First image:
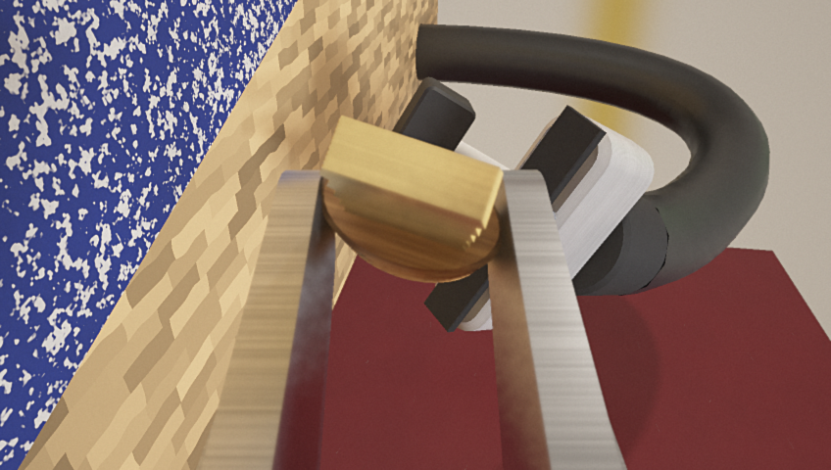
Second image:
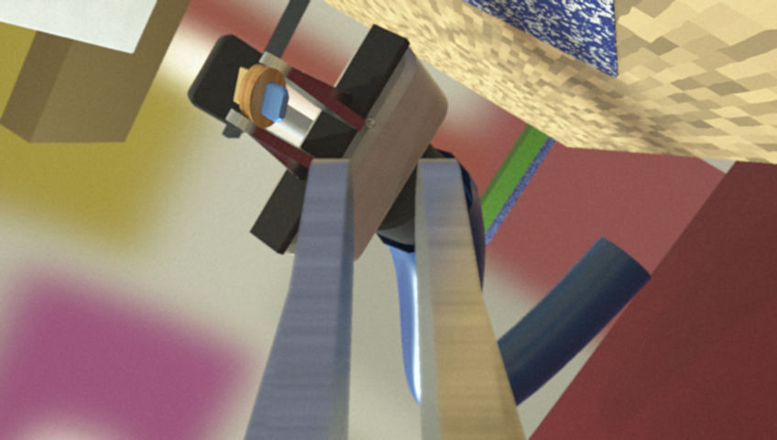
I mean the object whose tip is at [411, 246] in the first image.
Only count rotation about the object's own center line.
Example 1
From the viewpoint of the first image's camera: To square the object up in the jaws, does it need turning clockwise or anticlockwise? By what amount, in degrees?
18.6° anticlockwise

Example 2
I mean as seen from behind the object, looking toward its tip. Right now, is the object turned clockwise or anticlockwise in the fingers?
clockwise

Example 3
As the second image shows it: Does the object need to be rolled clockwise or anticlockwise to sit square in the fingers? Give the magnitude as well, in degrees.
18.6° clockwise

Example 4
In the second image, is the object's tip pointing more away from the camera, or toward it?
toward

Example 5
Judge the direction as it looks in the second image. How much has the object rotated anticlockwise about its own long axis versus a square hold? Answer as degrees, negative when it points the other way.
+18.6
